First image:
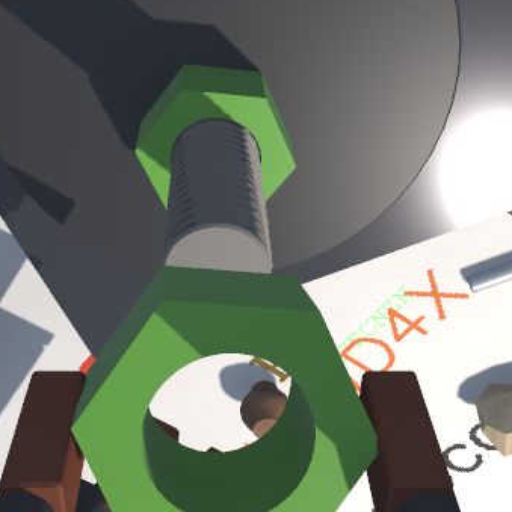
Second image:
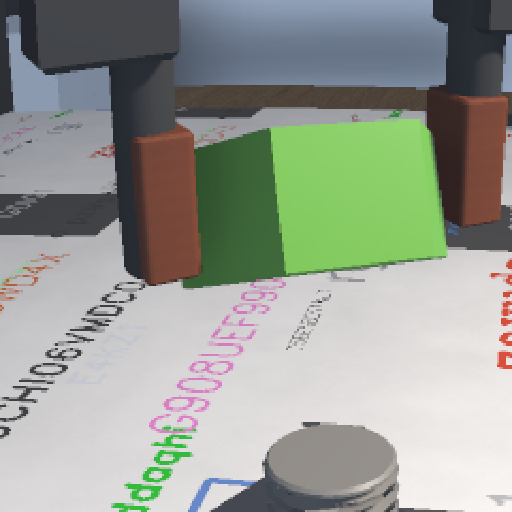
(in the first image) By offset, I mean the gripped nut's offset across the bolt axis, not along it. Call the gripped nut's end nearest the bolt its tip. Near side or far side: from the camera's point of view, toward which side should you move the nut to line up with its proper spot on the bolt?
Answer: Far side

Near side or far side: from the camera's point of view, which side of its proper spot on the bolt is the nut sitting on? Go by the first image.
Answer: Near side

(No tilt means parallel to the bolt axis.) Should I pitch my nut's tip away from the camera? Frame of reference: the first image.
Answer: No.

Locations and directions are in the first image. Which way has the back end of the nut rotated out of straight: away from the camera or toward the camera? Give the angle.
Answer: Toward the camera, 21°

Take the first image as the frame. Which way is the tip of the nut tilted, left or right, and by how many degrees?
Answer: Left, 4 degrees

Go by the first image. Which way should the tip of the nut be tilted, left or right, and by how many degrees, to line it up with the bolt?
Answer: Right, 4 degrees

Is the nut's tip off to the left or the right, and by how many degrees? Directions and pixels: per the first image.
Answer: The left, 4°
